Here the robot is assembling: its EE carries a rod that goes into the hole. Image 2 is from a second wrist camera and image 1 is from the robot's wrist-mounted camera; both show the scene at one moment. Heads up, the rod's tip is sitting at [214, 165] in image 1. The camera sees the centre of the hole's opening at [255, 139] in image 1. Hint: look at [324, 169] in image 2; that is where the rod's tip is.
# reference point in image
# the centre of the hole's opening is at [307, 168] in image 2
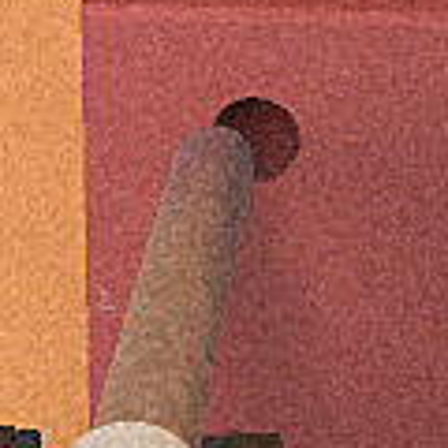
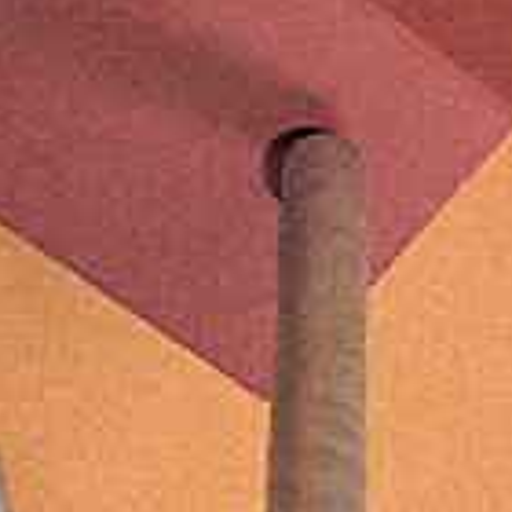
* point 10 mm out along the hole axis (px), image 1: [236, 203]
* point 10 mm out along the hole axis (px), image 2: [298, 230]
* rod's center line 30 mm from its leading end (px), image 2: [318, 427]
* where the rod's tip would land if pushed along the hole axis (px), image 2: [327, 144]
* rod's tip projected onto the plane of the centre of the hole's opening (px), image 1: [222, 139]

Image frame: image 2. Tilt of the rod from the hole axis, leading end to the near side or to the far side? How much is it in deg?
near side, 6 degrees

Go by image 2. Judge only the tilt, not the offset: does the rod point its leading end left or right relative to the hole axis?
left

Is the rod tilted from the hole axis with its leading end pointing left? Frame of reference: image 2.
yes

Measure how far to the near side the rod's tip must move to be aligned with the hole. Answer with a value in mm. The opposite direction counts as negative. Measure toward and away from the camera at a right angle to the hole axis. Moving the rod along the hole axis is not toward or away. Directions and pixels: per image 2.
-2

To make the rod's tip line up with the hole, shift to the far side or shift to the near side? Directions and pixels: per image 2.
far side
